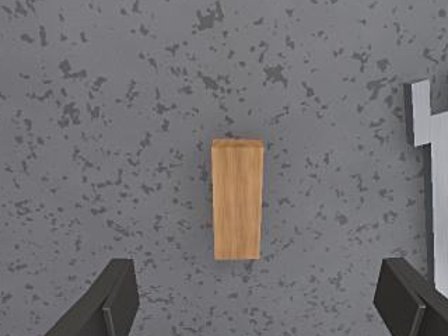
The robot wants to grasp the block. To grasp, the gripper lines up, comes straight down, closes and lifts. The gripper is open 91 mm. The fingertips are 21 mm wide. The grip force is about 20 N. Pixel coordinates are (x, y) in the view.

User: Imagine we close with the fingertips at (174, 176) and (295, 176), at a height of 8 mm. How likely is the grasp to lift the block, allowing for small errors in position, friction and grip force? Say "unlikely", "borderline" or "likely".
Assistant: likely
